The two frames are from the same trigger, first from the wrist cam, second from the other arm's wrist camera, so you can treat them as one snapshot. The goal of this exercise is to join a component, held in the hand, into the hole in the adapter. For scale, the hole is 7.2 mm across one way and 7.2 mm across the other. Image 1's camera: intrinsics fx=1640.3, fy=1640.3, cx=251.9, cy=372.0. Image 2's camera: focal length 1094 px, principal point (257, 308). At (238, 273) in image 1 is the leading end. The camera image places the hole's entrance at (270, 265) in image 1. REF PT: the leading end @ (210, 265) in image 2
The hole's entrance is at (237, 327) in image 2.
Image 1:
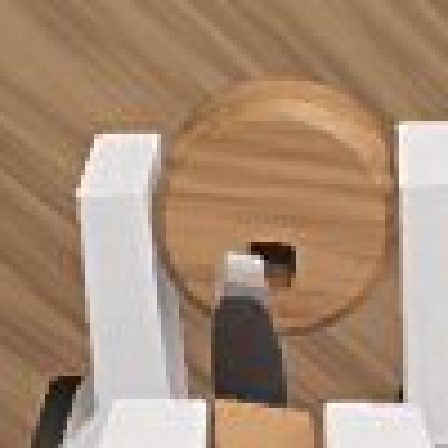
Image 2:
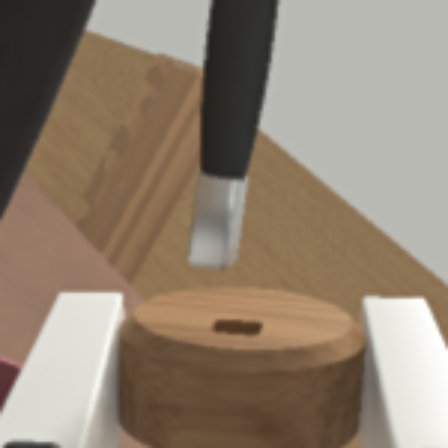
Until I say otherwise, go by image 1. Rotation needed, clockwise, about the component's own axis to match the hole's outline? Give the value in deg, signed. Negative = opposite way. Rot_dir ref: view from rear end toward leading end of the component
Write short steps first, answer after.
Across its leading end, its midline runs from (221, 270) to (256, 276)
Matched to the hole, that would run from (221, 272) to (256, 274)
So it's rolled about 6° clockwise
Answer: -6
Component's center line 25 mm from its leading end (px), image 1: (245, 339)
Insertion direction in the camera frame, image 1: [0.05, -0.40, 0.92]
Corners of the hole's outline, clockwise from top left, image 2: (216, 318), (264, 322), (258, 336), (208, 332)
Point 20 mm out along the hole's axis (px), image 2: (242, 189)
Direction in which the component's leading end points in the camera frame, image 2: [-0.14, 0.95, 0.28]
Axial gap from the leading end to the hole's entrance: 8.5 mm
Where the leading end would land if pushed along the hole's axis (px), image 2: (208, 321)
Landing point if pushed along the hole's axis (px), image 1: (242, 253)

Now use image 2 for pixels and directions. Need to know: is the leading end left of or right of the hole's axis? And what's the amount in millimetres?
4.1 mm left

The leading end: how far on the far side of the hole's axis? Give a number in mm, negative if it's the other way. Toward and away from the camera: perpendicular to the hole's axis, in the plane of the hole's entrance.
2.0

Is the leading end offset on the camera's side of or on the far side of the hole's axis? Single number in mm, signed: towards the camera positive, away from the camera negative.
-2.0
